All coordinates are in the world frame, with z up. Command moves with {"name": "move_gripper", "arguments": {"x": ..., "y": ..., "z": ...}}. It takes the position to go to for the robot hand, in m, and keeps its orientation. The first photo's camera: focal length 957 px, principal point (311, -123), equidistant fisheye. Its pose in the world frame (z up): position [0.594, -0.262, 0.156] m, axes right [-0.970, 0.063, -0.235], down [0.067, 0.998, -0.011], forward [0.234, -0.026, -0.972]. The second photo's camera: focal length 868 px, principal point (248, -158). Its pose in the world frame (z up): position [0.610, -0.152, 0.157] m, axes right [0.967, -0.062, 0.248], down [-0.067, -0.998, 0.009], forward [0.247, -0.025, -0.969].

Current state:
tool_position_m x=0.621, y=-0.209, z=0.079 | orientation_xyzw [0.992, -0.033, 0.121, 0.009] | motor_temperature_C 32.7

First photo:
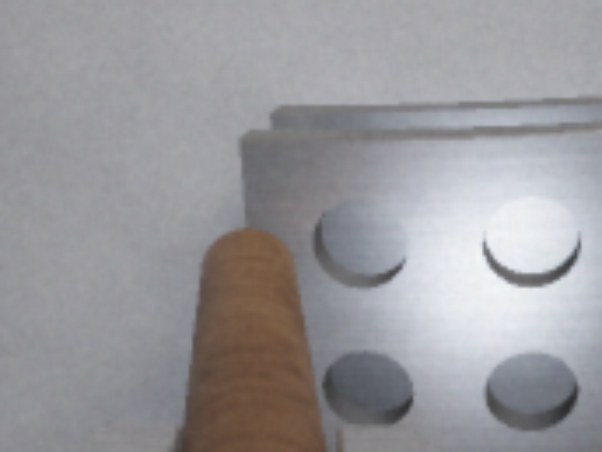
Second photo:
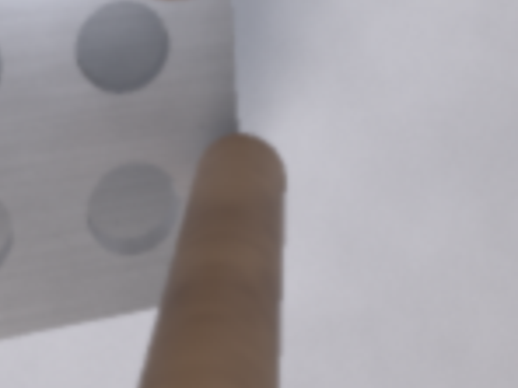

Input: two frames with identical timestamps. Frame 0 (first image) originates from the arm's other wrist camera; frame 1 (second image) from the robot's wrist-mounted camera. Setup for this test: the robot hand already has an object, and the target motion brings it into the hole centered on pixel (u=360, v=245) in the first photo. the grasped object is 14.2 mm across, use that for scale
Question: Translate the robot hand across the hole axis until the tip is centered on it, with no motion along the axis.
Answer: {"name": "move_gripper", "arguments": {"x": 0.604, "y": -0.213, "z": 0.079}}
